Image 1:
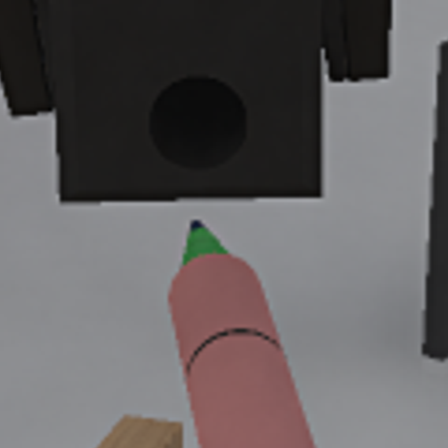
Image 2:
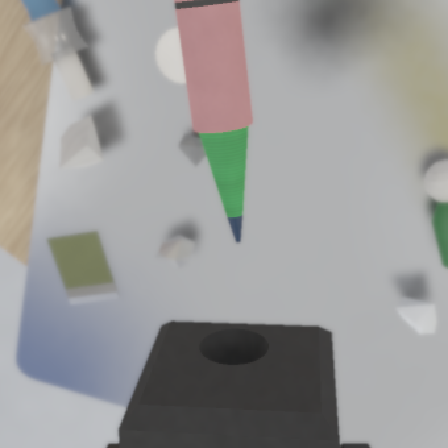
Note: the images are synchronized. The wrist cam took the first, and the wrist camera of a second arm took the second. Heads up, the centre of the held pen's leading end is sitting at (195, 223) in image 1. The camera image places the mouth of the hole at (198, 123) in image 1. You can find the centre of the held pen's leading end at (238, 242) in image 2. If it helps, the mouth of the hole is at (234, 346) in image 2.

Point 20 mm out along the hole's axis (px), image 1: (196, 206)
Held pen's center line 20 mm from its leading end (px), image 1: (223, 325)
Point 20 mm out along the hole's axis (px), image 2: (231, 196)
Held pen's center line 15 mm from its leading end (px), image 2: (222, 124)
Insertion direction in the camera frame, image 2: [0.01, 0.92, 0.39]
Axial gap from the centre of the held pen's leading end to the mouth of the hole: 1.26 cm
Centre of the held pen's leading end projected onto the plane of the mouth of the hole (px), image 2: (239, 328)
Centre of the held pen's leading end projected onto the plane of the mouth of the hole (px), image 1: (196, 170)

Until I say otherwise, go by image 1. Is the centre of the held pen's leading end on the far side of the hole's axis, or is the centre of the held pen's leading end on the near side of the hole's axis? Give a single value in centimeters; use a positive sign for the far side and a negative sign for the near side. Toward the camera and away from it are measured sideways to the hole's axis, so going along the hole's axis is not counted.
0.45

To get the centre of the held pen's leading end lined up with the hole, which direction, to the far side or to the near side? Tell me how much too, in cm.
0.45 cm to the near side

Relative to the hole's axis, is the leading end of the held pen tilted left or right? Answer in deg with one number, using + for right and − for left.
-6

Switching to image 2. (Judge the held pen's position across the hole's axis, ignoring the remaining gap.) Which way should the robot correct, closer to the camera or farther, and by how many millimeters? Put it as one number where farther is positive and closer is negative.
-4.4 mm

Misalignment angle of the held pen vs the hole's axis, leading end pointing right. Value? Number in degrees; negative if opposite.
6

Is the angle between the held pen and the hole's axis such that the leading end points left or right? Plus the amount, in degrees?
6 degrees right
